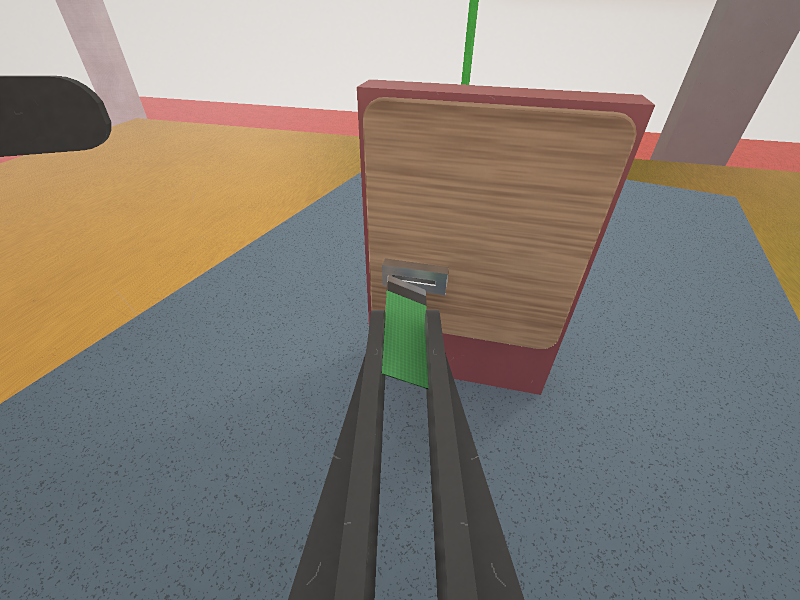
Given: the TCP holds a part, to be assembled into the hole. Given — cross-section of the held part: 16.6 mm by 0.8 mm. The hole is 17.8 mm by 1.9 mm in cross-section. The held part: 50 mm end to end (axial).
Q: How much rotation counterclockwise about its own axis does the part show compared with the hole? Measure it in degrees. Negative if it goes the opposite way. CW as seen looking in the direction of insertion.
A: -25.2
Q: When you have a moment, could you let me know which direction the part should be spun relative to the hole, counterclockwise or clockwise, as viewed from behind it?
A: Counterclockwise
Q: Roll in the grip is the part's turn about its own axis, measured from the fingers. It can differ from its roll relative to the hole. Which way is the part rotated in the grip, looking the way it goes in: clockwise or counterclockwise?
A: clockwise
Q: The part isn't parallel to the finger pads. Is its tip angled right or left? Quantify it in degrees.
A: 0.2° right
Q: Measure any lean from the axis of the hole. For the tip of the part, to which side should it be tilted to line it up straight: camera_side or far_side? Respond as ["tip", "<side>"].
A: ["tip", "camera_side"]
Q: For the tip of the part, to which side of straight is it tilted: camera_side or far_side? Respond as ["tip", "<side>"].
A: ["tip", "far_side"]
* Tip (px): [406, 283]
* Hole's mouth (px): [413, 280]
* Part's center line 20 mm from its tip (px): [406, 316]
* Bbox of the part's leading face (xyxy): [387, 274, 425, 291]
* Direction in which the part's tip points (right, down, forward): [0.01, -0.62, 0.78]
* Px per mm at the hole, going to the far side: 2.0
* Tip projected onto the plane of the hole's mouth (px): [408, 278]
